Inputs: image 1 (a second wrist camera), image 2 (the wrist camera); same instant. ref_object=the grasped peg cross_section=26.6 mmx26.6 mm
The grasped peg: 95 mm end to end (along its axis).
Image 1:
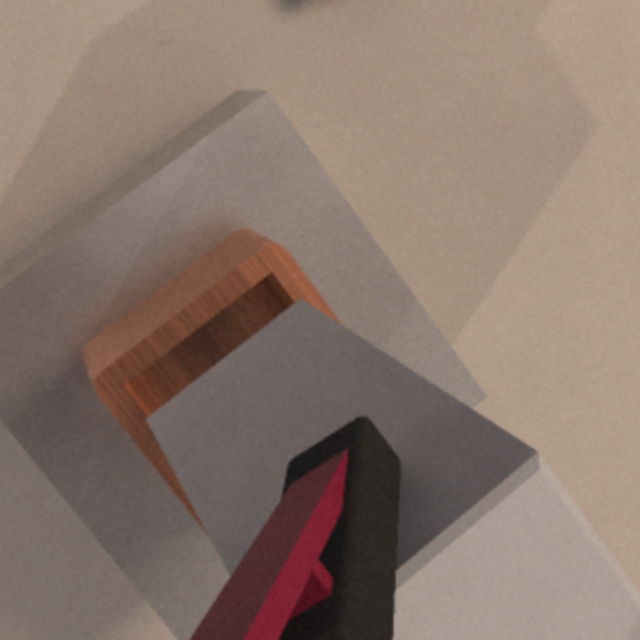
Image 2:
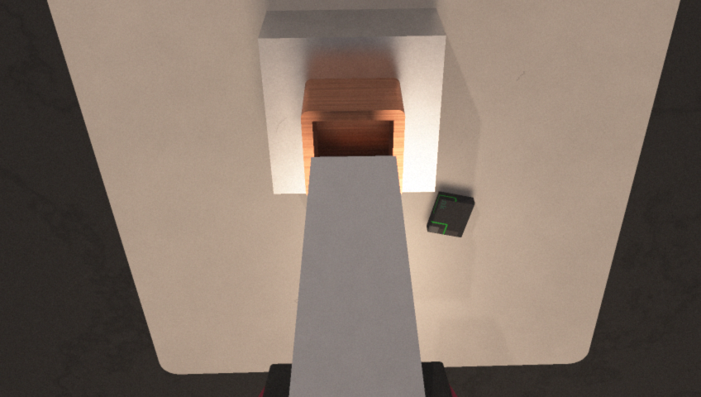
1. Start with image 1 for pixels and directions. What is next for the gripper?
It's lined up and straight, so guide it straight in.
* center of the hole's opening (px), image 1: [252, 399]
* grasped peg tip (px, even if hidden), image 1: [279, 430]
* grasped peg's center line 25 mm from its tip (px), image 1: [318, 473]
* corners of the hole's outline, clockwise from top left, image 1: [123, 385], [272, 271], [375, 411], [233, 526]
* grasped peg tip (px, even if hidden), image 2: [354, 190]
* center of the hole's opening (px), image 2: [353, 155]
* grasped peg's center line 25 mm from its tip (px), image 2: [354, 238]
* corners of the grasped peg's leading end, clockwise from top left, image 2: [314, 157], [393, 156], [391, 220], [317, 221]
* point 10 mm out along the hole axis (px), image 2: [353, 171]
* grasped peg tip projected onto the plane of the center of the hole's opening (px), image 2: [353, 155]
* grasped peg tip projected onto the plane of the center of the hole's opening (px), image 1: [251, 399]
